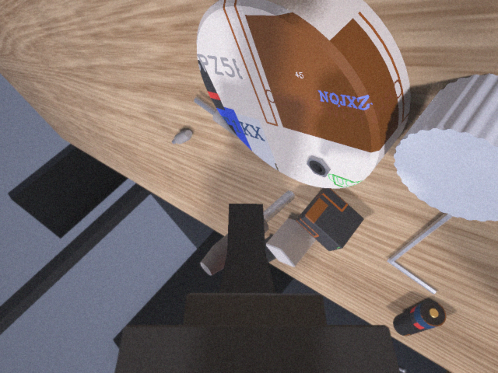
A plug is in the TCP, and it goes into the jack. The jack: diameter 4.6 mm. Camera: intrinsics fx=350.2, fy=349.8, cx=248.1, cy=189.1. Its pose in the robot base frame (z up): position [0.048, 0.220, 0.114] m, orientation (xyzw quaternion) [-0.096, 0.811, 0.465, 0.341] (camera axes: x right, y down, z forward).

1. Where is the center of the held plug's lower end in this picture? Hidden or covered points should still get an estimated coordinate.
x=291, y=193
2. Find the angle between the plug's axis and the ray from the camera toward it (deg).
58°
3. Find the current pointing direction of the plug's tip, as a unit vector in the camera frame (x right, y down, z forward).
[0.70, -0.55, 0.45]
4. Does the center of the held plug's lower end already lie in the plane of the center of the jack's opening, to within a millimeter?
No
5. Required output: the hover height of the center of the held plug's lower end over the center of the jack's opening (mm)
15.3 mm
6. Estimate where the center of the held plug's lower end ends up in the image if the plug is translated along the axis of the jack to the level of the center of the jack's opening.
x=314, y=167
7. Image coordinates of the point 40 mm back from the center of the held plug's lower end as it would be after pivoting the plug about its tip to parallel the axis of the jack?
x=222, y=273
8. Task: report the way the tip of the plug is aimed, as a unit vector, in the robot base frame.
[-0.05, 0.18, -0.98]
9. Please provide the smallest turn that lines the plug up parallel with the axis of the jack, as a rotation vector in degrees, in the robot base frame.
[-10, -3, 0]
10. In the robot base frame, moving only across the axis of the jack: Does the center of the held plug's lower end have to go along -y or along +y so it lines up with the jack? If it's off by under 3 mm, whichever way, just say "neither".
neither
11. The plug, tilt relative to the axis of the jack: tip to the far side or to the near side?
Far side
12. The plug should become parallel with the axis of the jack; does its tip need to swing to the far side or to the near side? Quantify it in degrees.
Near side, 8°
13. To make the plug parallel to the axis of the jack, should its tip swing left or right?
Left
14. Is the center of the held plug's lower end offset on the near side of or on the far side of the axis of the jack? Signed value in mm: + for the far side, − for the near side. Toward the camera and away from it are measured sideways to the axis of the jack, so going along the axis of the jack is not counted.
1.3
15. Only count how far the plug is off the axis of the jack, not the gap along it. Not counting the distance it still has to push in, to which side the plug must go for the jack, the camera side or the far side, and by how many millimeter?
To the camera side, 1.3 mm.
